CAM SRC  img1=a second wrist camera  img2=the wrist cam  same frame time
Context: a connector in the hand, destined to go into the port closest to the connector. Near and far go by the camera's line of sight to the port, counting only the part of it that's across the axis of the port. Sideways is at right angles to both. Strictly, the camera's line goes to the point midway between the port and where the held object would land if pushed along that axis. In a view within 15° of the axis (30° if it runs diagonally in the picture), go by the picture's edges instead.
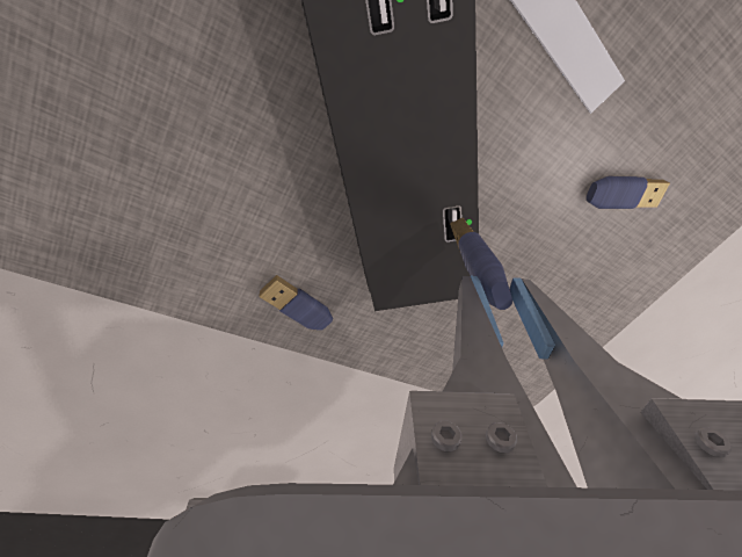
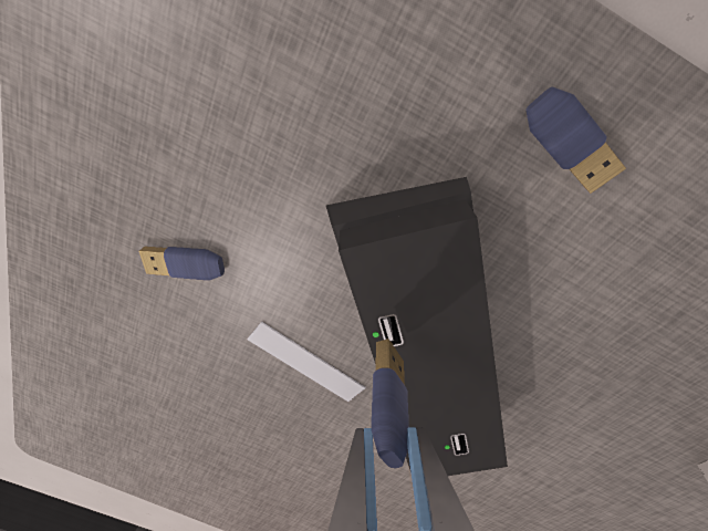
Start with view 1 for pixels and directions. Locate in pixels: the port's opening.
[452, 224]
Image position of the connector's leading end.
[461, 235]
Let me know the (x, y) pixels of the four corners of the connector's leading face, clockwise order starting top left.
[449, 222], [462, 216], [472, 247], [459, 252]
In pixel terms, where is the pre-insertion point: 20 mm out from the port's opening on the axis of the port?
[464, 257]
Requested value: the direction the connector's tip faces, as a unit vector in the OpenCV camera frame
[-0.10, -0.52, 0.85]
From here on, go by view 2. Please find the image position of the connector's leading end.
[390, 351]
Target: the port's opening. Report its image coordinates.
[391, 331]
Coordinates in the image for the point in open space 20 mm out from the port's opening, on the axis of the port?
[396, 373]
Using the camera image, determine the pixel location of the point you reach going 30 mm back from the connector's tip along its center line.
[390, 438]
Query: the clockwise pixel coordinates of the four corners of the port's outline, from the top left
[379, 318], [394, 315], [402, 343], [387, 346]
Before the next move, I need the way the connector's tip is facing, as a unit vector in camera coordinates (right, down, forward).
[0.07, -0.59, 0.80]
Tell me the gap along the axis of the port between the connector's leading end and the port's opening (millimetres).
8.9 mm
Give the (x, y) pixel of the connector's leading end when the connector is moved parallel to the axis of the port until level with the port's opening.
[388, 333]
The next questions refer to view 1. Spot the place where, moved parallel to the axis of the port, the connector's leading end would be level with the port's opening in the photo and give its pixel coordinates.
[456, 221]
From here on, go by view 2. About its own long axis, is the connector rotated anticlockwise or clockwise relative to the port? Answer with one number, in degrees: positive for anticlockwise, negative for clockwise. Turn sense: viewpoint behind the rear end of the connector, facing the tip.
13
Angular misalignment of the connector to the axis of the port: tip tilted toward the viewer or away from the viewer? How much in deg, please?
toward, 6°
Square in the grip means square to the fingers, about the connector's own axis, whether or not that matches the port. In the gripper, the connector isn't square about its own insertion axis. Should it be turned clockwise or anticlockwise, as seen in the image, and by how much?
clockwise, 27°
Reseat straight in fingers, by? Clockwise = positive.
+27°
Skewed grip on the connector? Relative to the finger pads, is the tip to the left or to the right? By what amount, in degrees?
right, 4°
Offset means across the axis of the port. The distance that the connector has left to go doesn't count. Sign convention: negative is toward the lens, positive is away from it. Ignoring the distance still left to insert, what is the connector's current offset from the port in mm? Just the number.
1.1
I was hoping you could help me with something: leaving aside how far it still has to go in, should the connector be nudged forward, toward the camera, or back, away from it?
forward
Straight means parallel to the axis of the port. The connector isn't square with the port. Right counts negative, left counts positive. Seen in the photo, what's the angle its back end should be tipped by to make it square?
-5°
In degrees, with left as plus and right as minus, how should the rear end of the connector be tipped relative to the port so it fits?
-5°
